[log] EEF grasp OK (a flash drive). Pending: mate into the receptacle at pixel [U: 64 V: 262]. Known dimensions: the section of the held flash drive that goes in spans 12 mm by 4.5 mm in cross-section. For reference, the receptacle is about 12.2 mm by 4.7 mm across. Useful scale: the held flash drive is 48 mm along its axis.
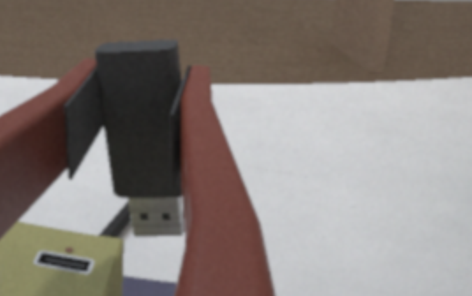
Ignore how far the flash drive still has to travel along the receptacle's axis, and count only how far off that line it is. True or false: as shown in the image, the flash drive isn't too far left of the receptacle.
True
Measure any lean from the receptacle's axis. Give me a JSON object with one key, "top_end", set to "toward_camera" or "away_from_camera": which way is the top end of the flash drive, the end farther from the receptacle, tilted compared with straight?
{"top_end": "away_from_camera"}
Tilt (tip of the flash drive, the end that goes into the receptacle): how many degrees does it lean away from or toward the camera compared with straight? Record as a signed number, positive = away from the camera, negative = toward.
-5.1°
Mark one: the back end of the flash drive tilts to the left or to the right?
left
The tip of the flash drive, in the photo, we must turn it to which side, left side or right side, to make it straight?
left
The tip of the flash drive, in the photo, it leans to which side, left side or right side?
right
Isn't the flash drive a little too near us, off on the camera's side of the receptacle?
No
